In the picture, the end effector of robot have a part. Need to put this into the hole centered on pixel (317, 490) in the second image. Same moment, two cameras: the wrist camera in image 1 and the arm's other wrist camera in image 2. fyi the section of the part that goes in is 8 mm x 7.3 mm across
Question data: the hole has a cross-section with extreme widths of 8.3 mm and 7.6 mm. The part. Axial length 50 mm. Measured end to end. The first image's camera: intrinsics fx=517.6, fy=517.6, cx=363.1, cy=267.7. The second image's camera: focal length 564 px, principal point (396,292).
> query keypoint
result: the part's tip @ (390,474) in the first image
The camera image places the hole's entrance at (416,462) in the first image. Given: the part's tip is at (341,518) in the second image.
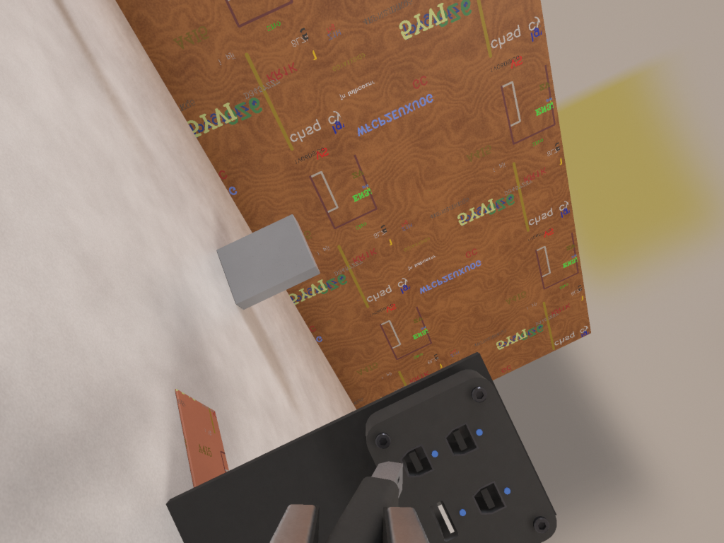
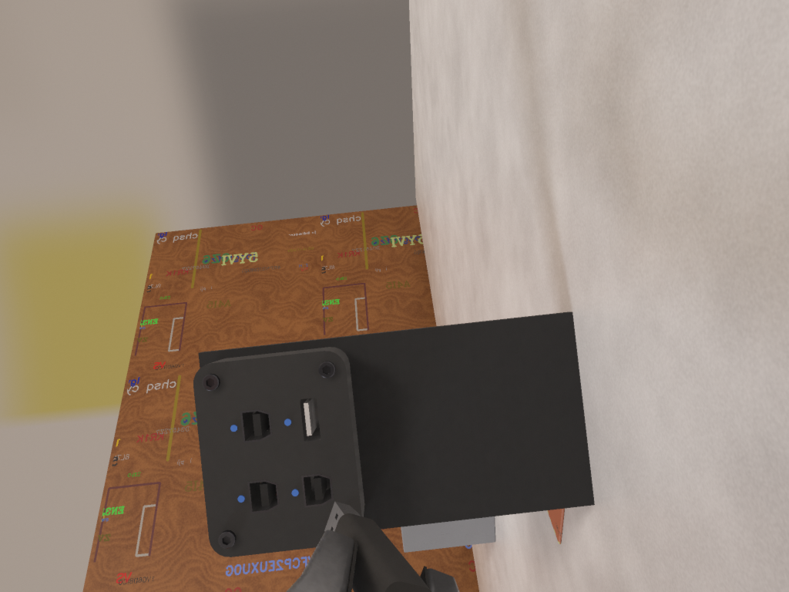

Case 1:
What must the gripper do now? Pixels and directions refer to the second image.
Tilt the part's tail end 18 degrees left and 6 degrees to the far side, pivoting on its tip. Turn it 27 degrees counterclockwise, as seen from its tail end. Move the part 8.9 mm left and 1.3 mm to the near side. Then push it straight in.
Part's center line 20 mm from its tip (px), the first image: (372,510)
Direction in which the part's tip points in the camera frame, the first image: [0.29, -0.10, 0.95]
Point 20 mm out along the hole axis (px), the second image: (307,515)
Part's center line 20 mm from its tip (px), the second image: (361,548)
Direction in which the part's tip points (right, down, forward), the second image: [-0.33, 0.03, 0.94]
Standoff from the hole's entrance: 12.2 mm
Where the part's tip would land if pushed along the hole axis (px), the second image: (345,503)
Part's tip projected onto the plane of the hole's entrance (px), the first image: (388,459)

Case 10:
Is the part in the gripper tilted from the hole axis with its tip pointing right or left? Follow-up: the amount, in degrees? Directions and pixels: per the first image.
19 degrees right

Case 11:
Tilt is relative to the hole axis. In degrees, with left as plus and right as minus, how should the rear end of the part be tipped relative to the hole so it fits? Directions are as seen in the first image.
-19°

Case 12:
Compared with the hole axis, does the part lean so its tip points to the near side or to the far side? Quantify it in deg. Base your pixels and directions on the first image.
3 degrees to the near side

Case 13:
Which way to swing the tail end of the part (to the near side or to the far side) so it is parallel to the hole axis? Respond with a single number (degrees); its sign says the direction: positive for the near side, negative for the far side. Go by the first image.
3
